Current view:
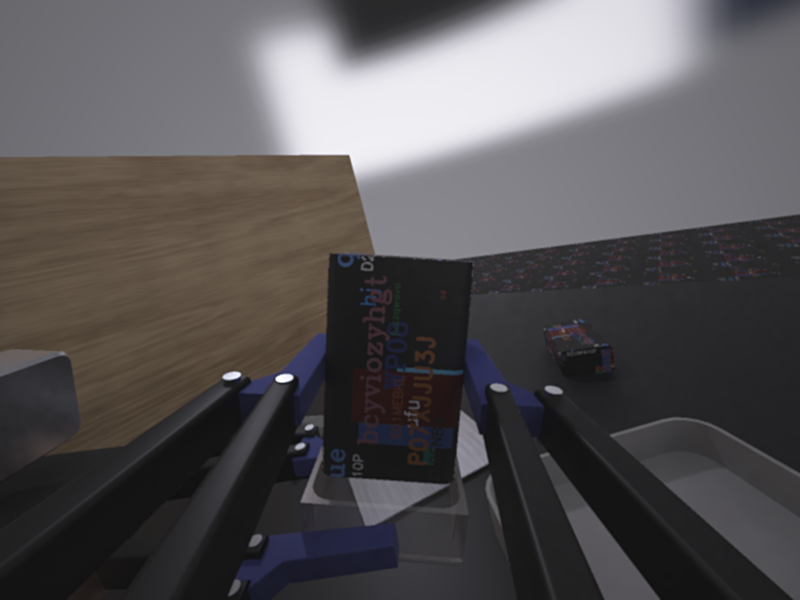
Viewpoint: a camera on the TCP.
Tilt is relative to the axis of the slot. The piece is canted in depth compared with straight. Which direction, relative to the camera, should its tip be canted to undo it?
Away from the camera
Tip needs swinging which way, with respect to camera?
Away from the camera.
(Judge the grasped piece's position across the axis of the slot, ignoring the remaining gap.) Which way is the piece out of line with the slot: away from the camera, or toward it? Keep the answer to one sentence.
It is out of line away from the camera.
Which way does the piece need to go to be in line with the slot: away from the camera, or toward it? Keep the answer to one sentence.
It needs to go toward the camera.
